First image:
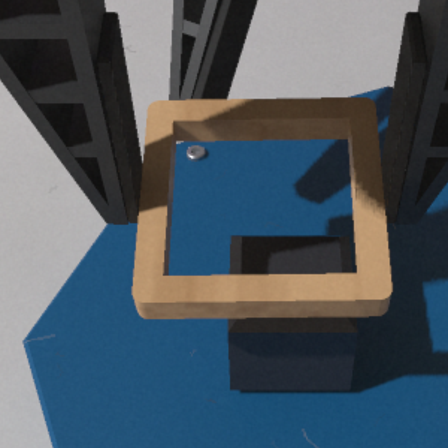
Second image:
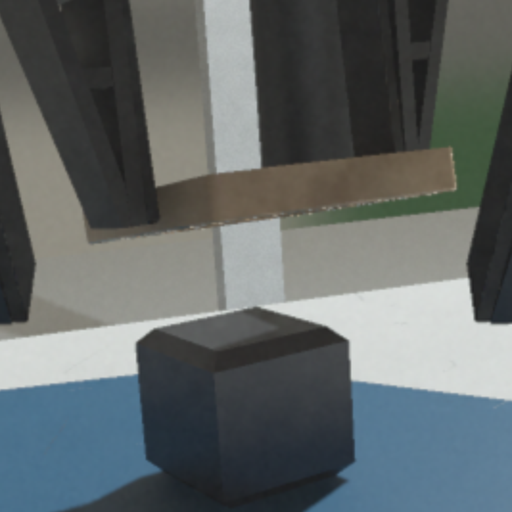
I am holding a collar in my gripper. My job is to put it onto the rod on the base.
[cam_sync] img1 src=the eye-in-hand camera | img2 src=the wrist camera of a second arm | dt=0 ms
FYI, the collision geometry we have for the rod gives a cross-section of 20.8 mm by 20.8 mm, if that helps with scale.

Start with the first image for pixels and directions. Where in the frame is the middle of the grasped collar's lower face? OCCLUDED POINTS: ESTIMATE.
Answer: (262, 212)
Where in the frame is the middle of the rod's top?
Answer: (291, 274)
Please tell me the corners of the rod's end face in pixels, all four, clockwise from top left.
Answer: (241, 236), (339, 236), (345, 314), (240, 314)
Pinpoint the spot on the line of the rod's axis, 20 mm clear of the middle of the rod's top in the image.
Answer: (294, 188)
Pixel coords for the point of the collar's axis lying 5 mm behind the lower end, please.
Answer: (261, 194)
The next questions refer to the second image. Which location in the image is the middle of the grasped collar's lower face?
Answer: (265, 218)
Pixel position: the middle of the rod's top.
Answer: (238, 327)
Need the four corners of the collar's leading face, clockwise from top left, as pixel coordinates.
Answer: (83, 245), (216, 223), (462, 189), (301, 215)
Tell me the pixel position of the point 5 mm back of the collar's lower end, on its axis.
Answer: (260, 180)
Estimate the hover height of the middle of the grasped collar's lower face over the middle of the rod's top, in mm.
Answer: 14.0 mm
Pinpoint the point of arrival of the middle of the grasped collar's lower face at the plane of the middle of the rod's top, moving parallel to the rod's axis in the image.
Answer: (272, 321)
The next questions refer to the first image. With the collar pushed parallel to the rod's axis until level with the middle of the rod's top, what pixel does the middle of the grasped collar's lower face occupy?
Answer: (262, 270)
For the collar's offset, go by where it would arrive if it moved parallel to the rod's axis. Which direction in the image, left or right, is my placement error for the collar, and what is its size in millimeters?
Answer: Left, 4.8 mm
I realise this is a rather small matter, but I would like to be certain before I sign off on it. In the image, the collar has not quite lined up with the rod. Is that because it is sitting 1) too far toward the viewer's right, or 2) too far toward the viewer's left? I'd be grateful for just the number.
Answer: 2
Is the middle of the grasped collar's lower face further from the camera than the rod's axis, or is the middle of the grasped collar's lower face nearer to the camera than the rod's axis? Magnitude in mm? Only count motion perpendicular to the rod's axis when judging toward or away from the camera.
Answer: Further, 0.7 mm
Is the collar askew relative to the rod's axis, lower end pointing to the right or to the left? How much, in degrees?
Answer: Right, 1 degree
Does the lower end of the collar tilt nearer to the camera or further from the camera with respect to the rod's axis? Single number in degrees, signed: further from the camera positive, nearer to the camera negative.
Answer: 10
